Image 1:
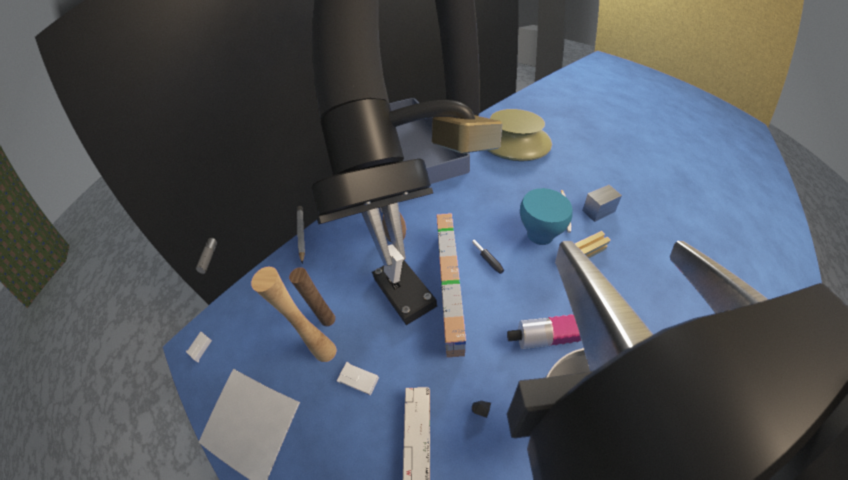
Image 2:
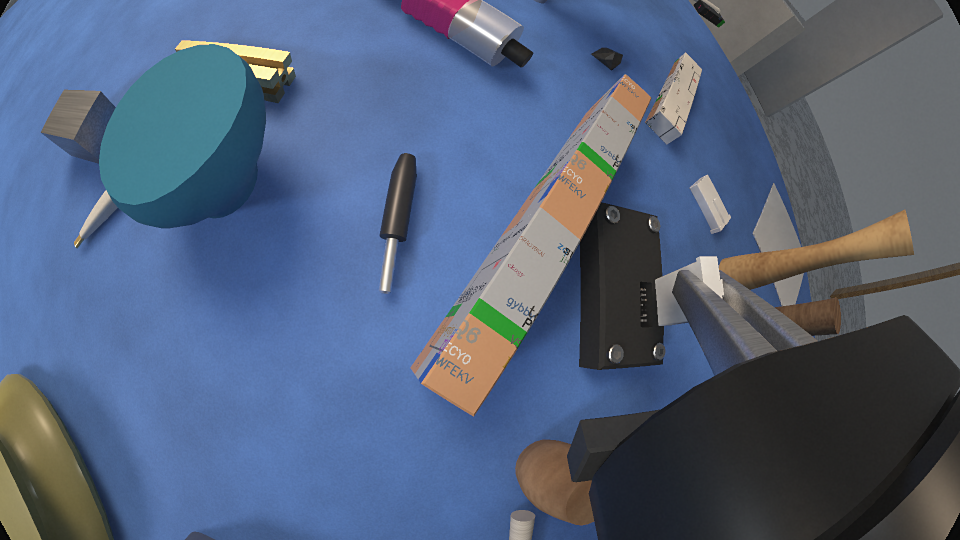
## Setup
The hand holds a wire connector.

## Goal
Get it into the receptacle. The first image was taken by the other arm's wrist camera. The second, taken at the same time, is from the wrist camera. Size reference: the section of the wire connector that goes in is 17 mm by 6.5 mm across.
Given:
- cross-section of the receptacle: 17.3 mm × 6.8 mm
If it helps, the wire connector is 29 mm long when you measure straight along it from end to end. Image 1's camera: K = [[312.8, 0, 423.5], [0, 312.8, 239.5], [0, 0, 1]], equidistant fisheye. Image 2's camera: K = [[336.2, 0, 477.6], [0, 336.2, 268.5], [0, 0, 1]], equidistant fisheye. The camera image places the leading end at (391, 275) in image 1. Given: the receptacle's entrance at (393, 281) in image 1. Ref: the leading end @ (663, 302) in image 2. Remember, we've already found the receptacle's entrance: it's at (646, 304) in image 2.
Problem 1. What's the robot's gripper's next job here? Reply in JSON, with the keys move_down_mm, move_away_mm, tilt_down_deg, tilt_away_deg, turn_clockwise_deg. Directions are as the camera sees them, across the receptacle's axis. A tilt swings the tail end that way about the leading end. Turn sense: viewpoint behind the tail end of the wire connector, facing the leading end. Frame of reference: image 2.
{"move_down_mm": 0.0, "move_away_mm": -0.1, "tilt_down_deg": 4, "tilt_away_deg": 16, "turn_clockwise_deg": 2}
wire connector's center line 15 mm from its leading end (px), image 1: (392, 264)
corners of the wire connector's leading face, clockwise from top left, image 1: (383, 270), (389, 268), (399, 281), (393, 283)
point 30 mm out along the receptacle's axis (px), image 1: (387, 261)
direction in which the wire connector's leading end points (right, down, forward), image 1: [-0.16, 0.75, 0.65]
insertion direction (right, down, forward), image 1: [0.09, 0.67, 0.74]
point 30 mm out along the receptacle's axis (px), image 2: (708, 295)
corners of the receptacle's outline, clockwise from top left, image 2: (639, 281), (651, 282), (652, 327), (640, 327)
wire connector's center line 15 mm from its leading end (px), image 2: (686, 295)
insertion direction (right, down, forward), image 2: [-0.27, 0.17, 0.95]
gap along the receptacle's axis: 9.4 mm
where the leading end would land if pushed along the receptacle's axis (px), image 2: (646, 304)
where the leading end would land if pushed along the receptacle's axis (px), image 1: (393, 281)
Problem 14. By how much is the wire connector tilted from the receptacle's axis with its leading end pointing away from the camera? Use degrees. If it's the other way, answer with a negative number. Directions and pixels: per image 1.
-2.3
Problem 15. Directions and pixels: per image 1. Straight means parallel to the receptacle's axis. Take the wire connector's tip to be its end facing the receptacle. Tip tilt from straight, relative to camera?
2.3° toward the camera.
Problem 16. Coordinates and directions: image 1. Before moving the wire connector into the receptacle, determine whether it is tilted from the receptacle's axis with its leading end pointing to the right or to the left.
left
